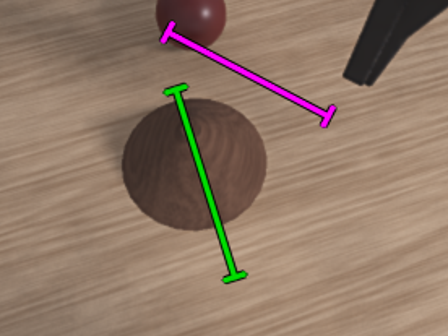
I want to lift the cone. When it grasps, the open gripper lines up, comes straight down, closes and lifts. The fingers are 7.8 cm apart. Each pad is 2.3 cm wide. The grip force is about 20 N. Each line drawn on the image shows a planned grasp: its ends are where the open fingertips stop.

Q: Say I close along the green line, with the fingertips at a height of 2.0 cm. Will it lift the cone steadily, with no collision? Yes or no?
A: No
